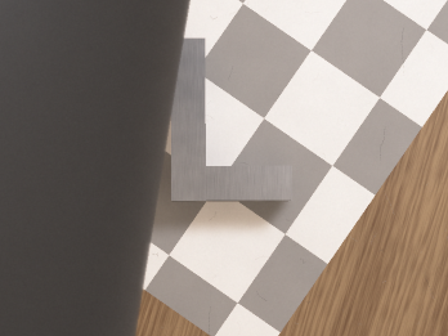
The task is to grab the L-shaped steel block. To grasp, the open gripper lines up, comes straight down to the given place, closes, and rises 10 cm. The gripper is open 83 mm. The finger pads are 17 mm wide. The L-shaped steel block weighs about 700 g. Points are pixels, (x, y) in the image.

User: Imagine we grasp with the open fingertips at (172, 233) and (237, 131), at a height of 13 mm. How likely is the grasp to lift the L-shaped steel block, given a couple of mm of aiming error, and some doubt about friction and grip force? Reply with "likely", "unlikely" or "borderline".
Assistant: borderline
